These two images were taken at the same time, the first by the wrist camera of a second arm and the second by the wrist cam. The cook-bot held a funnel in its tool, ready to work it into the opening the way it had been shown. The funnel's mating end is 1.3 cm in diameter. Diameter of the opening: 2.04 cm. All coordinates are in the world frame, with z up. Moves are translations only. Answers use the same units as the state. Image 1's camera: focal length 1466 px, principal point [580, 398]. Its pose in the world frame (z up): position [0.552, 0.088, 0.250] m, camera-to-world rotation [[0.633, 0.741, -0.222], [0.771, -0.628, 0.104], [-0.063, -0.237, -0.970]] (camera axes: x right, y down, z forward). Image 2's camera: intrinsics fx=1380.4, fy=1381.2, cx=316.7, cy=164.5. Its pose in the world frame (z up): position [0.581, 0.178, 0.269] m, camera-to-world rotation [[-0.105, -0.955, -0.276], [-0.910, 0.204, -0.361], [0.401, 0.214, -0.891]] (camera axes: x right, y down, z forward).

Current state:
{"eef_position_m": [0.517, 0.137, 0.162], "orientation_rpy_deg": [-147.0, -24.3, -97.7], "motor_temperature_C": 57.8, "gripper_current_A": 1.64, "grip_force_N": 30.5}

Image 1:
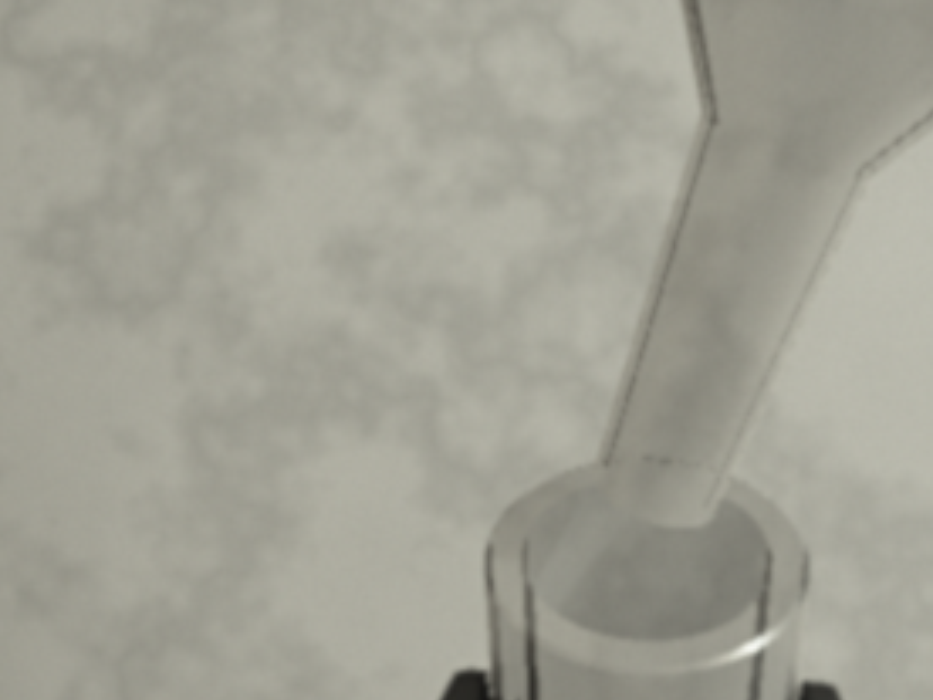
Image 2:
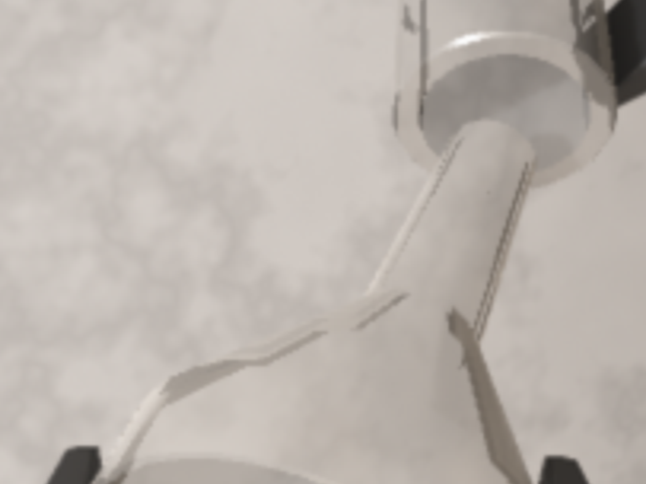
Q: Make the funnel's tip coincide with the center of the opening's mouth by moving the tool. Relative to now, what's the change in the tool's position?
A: [0.003, -0.004, -0.003]
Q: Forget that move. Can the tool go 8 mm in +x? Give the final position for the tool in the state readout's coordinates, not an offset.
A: [0.525, 0.137, 0.162]
